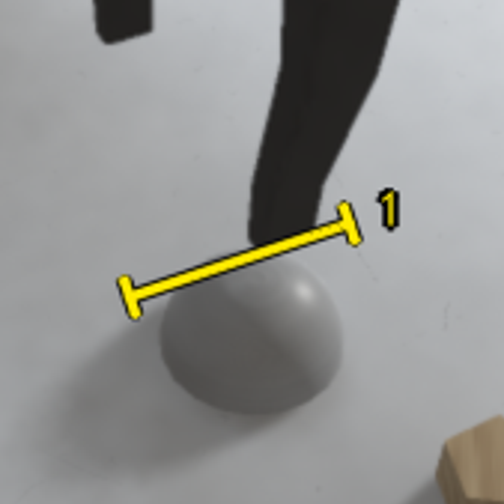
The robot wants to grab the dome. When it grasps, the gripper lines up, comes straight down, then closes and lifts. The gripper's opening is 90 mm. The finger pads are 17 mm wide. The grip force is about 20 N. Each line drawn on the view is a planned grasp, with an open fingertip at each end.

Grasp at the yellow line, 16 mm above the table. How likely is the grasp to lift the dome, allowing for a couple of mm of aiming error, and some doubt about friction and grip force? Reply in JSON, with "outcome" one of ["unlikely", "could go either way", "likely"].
{"outcome": "unlikely"}
